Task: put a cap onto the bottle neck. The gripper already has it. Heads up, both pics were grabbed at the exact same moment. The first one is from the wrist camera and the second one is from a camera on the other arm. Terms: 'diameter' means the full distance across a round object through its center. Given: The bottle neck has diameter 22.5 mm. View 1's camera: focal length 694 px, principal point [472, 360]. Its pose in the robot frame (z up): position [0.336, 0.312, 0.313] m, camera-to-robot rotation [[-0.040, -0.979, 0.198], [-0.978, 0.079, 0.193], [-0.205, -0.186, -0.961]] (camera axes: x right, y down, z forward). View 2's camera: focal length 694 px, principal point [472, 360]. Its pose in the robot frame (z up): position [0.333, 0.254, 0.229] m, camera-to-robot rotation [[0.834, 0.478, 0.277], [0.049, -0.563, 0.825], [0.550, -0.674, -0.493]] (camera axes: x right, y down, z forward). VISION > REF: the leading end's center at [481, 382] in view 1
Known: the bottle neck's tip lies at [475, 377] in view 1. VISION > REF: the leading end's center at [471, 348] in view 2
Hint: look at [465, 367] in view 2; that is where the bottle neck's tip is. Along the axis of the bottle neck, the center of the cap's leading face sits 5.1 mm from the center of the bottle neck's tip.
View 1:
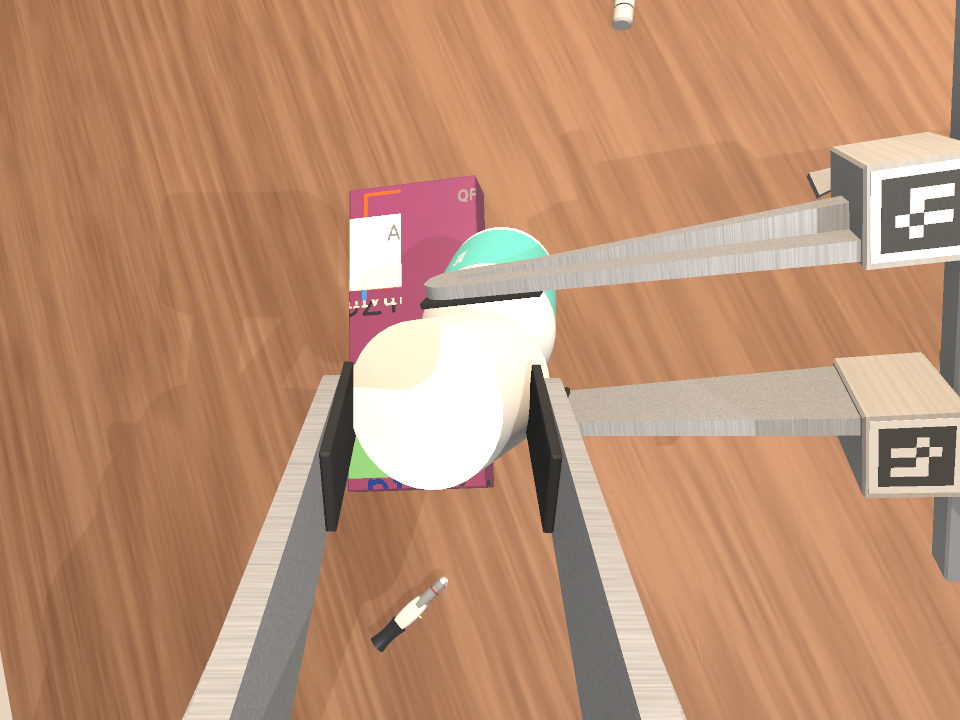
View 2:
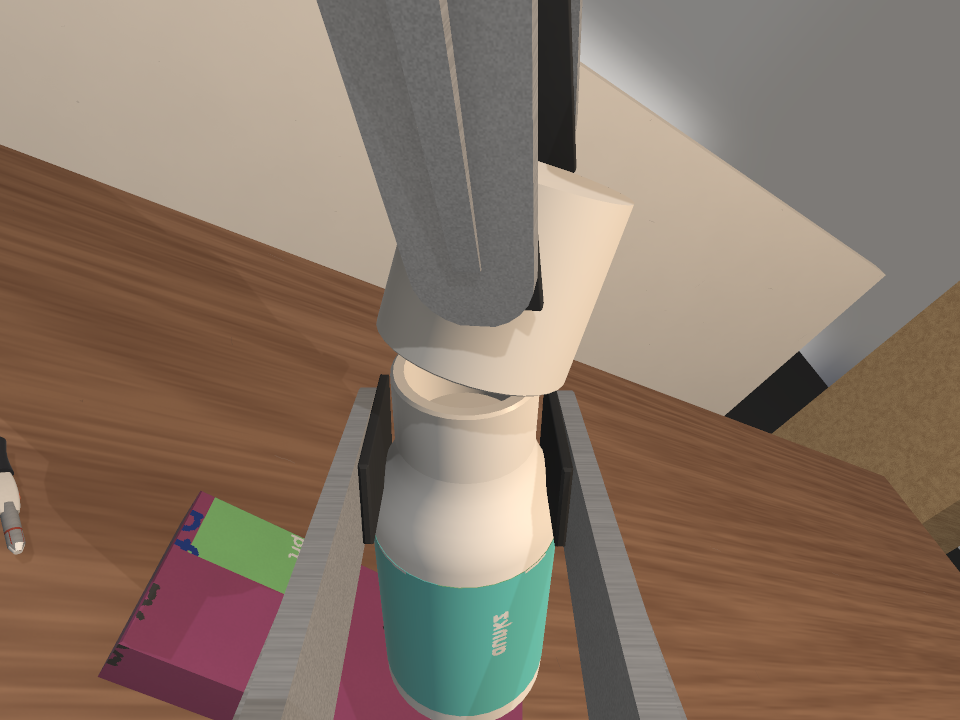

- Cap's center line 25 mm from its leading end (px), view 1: [424, 404]
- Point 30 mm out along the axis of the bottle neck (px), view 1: [455, 449]
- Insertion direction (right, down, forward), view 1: [0.11, -0.37, 0.92]
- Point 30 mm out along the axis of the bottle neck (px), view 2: [466, 173]
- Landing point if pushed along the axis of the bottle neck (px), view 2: [471, 376]
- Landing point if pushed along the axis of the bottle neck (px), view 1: [484, 372]
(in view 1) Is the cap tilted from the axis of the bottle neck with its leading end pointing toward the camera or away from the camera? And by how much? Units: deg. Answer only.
Away, 10°
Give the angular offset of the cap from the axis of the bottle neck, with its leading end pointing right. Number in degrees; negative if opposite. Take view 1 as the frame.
19
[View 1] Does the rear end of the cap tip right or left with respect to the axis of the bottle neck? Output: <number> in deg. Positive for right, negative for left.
-19
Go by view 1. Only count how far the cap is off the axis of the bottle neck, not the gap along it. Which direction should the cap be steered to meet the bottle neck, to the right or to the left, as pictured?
It should be steered to the left.
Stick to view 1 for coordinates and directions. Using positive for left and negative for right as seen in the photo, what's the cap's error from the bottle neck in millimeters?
-1.5 mm
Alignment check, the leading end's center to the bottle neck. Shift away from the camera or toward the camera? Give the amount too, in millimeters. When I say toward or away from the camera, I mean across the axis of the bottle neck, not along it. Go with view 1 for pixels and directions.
Away, 1.7 mm
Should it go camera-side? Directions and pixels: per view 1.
No.
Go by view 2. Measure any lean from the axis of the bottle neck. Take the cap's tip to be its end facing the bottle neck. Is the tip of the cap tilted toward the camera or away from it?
toward
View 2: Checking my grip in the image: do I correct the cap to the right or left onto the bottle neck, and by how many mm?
Left, 0.9 mm
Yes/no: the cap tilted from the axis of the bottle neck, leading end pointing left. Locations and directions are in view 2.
Yes
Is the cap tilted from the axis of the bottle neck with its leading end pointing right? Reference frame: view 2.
No
